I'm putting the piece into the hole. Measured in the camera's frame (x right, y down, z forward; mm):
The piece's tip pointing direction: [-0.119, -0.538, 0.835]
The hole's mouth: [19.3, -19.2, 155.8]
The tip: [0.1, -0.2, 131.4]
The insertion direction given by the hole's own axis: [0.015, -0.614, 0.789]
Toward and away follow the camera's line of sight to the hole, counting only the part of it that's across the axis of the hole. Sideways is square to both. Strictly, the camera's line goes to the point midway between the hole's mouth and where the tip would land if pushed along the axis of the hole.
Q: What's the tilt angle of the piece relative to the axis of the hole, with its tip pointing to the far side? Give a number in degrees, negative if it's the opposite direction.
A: 4
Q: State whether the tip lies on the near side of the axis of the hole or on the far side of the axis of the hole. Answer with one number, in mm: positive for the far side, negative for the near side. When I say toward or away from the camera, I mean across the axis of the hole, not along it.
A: -1.9
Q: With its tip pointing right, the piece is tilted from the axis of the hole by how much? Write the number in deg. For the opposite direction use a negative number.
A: -8
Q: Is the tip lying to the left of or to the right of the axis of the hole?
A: Left
